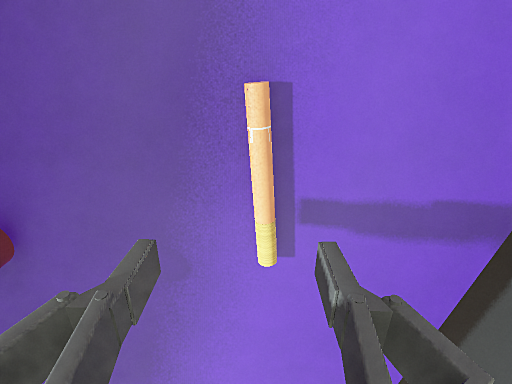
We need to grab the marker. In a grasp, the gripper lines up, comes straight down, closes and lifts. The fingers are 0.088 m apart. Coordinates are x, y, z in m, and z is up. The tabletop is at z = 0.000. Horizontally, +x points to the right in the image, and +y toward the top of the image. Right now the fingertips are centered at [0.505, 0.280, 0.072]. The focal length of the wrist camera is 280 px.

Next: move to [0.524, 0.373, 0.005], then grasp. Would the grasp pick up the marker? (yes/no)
yes

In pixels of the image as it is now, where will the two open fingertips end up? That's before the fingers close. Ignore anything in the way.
[200, 72] and [338, 74]

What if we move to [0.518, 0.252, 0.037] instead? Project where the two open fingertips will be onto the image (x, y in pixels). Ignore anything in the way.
[198, 258] and [322, 259]

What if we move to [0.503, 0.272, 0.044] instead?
[171, 240] and [304, 242]

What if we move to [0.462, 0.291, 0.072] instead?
[77, 239] and [239, 241]

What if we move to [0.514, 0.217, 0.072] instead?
[186, 335] and [321, 337]

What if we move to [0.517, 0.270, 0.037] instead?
[194, 236] and [322, 238]

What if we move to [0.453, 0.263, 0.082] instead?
[62, 291] and [221, 293]
